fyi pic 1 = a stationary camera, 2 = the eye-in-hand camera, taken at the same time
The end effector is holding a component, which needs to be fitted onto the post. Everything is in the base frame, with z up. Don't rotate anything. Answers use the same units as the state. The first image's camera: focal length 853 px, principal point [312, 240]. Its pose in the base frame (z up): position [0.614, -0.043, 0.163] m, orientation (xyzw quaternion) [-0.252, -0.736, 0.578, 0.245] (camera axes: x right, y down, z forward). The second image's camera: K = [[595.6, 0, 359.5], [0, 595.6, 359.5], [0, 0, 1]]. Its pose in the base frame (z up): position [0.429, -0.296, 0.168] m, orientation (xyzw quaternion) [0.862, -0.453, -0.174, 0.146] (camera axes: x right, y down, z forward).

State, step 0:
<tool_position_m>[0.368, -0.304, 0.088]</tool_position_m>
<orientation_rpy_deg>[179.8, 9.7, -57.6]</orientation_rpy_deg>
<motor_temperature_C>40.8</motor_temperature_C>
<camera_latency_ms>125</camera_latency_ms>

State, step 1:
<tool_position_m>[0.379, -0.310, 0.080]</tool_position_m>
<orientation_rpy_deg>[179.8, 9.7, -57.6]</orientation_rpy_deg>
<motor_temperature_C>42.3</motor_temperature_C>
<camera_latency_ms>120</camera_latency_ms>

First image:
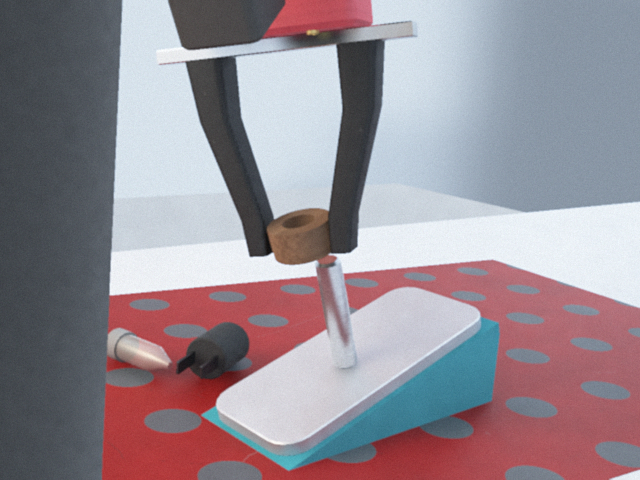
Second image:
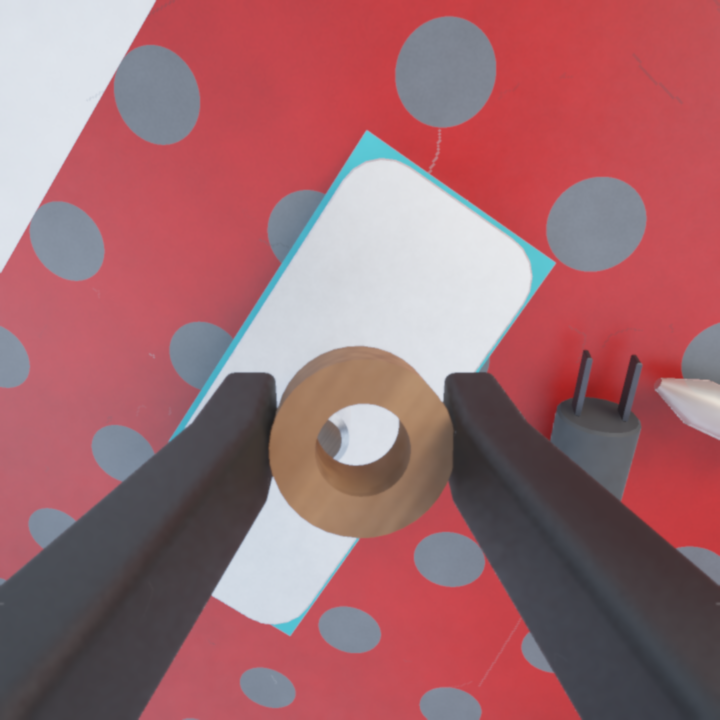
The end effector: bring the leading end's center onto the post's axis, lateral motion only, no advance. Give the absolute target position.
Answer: [0.371, -0.307, 0.082]
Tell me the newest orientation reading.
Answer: [179.8, 9.7, -57.6]
